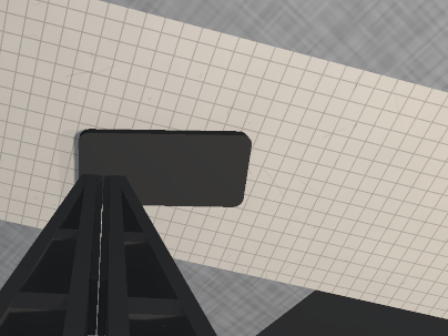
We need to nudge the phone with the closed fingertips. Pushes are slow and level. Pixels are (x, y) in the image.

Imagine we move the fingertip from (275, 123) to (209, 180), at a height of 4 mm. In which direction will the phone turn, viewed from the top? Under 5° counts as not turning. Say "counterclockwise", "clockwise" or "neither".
clockwise
